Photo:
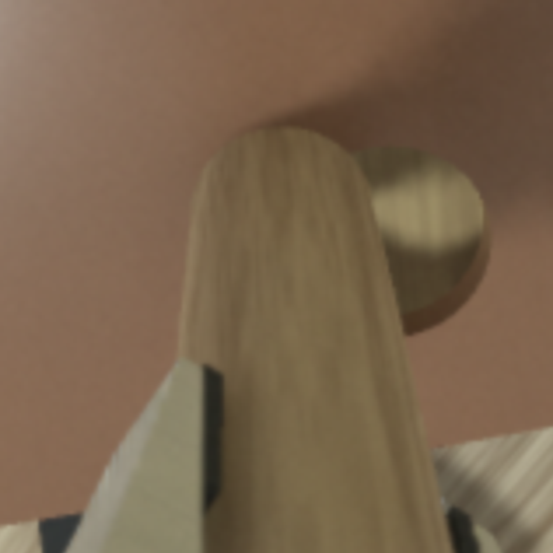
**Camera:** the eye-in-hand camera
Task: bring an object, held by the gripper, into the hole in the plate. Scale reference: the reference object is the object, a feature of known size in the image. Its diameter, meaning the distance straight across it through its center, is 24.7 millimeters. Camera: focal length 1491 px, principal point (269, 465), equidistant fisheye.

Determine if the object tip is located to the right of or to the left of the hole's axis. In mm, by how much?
14 mm left

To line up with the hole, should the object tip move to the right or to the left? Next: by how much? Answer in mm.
14 mm right

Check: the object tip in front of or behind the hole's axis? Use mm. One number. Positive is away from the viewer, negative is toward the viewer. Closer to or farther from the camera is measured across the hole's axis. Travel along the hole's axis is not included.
-8

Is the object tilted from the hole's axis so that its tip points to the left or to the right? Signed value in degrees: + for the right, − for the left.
0

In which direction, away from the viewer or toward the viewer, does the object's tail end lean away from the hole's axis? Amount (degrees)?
0 deg
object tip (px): (281, 213)
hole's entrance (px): (388, 244)
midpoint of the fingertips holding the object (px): (305, 487)
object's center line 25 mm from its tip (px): (286, 285)
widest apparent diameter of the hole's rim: 207 px
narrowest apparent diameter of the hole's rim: 190 px
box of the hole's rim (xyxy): [285, 146, 491, 338]
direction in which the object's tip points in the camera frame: [-0.02, -0.50, 0.87]
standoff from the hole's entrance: 2 mm
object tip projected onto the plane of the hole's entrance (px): (281, 209)
